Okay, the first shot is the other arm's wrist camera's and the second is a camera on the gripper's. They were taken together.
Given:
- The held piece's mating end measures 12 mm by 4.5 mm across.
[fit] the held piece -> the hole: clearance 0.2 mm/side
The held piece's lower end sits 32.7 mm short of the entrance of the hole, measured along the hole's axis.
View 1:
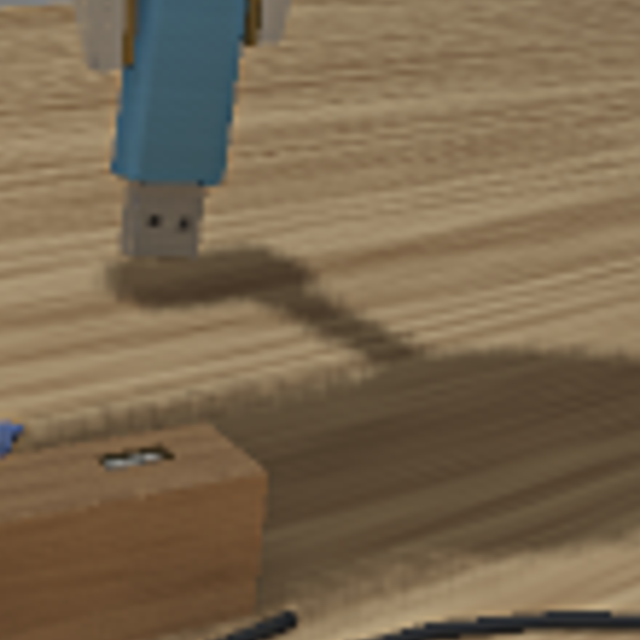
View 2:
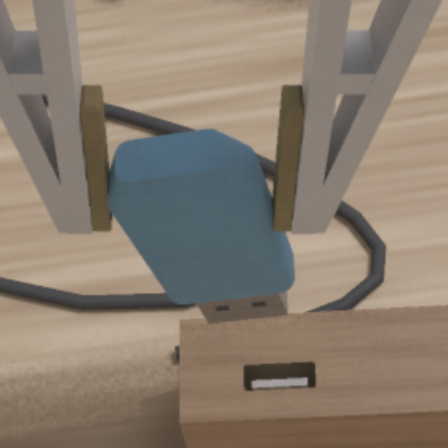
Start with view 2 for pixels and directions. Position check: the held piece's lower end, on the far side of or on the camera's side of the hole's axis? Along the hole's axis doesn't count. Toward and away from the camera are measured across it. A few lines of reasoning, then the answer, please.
View 2: leading end at (247, 306), hole at (279, 376)
View 1: leading end at (157, 255), hole at (135, 457)
Let g be the gap along the axis, d the offset away from view 2's camera, and s the offset to the right in view 2
s ≈ -3.8 mm
In view 2 it looks 10.6 mm out along the axis: 0.42 g + 0.91 d + 0.02 s = 10.6
In view 1 it looks 31.5 mm out along the axis: 0.9 g - 0.37 d - 0.25 s = 31.5
Solving: g = 32.6 mm, d = -3.3 mm
Answer: camera's side
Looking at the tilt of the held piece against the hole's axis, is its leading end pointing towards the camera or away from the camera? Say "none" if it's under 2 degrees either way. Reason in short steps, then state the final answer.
Leading end at (247, 306)
30 mm back along its center line: (201, 219)
If it were straight, that would be at (231, 191)
The difference has a component of 22.0 px towards the camera
At about 6.66 px/mm, that's 22.0 / 6.66 = 3.3 mm
Its tail end leans asin(3.3 / 30) = 6° that way, so its leading end points away from the camera
Answer: away
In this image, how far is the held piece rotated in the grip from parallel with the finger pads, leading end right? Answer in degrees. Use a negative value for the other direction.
13
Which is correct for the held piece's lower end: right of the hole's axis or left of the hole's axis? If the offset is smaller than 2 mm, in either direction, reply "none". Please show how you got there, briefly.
Leading end at (247, 306), hole at (279, 376)
Gap along the axis ≈ 32.7 mm
Pushed straight in, it lands at (260, 396)
Its miss has a component of 21.8 px left
Scale that way ≈ 5.8 px/mm
Offset = 21.8 / 5.8 = 3.8 mm
Answer: left
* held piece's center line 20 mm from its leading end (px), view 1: (173, 128)
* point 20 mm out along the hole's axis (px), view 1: (143, 342)
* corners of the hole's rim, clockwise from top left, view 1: (93, 457), (162, 445), (177, 458), (107, 470)
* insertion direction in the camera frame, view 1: [-0.08, 0.95, 0.29]
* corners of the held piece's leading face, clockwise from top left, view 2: (207, 296), (286, 287), (288, 315), (208, 324)
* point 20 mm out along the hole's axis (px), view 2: (274, 322)
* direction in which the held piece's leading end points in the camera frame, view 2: [0.23, 0.41, 0.88]
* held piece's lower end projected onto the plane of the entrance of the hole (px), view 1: (144, 444)
